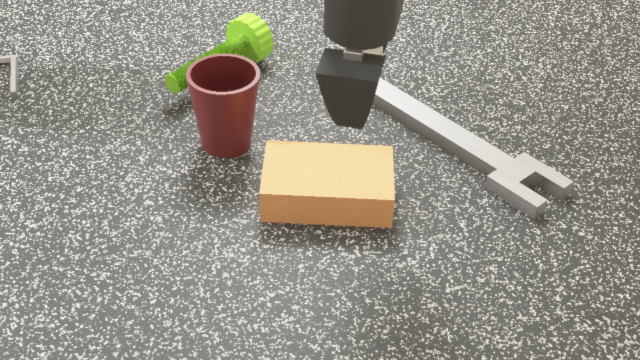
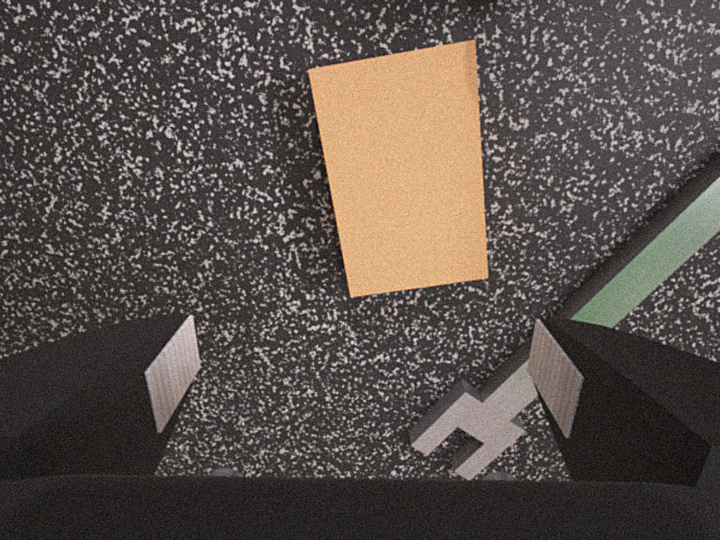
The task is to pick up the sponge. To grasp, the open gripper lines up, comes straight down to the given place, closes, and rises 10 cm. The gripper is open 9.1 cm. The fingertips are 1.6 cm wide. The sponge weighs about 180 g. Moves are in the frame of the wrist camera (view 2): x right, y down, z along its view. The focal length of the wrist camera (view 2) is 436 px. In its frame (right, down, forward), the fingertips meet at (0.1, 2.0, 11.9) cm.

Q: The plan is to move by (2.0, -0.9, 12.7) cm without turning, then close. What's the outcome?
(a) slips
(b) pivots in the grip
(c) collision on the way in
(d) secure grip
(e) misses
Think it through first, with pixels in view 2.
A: Open fingertips: (316, 288) and (478, 290)
Their height above the table: 0.6 cm
Way in: clear.
The fingers overlap it by 2.4 cm from their tips.
They meet a corner or a slope.
That's too steep for friction to hold.
Answer: a

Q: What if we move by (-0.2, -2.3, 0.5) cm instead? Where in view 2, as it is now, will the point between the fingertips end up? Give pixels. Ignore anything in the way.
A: (355, 259)

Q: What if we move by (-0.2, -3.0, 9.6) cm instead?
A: (357, 248)

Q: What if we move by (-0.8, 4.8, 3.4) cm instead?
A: (338, 464)

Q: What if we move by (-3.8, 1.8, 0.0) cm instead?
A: (223, 407)
